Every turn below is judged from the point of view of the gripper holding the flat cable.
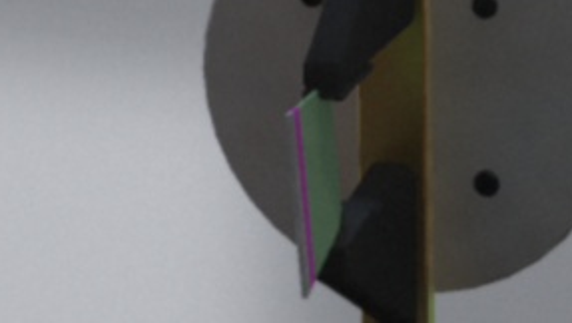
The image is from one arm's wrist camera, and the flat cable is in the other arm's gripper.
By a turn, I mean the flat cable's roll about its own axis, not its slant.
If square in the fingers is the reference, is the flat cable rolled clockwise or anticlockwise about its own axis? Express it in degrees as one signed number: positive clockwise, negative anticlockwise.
+6
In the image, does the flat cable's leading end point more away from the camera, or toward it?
toward
